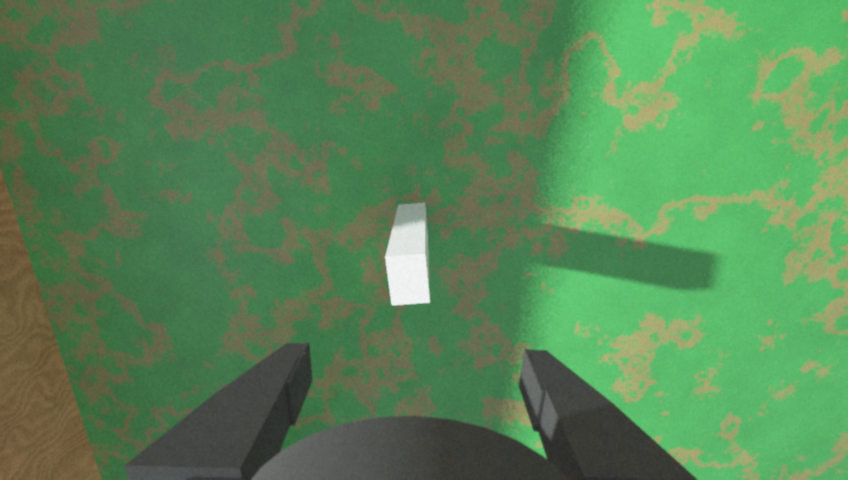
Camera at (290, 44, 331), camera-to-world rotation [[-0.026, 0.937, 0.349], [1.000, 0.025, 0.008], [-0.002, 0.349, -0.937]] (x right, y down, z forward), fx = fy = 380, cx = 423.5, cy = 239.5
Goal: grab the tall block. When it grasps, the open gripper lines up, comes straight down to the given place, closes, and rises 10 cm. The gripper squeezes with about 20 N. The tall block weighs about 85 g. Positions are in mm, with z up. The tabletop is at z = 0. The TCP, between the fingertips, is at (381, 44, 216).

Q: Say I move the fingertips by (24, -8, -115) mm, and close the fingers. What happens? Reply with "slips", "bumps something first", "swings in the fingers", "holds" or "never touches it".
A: holds

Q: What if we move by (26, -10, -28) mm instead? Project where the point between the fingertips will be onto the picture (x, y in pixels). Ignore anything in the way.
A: (395, 371)

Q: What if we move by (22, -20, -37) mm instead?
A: (375, 350)
